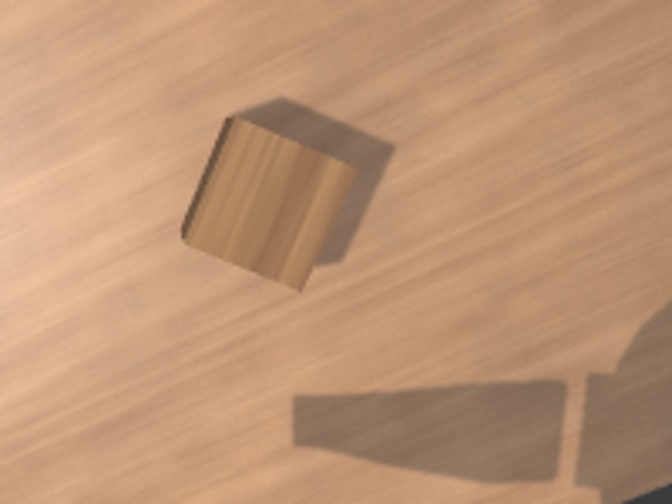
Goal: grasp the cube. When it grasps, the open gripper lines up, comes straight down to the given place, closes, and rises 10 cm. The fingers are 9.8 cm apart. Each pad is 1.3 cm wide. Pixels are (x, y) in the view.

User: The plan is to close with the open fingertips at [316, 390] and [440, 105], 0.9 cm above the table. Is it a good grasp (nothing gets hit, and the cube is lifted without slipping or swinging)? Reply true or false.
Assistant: false
